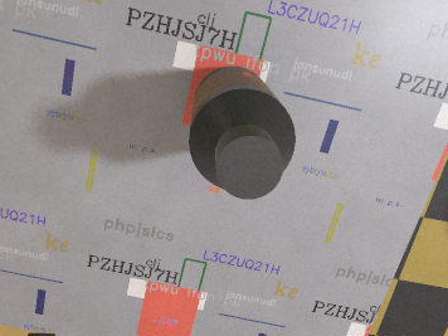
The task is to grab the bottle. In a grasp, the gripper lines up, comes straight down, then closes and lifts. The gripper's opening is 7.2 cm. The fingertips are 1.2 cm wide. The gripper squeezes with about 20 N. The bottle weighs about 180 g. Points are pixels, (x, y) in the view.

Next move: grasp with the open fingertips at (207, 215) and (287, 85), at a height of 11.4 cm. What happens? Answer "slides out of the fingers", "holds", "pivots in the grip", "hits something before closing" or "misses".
holds
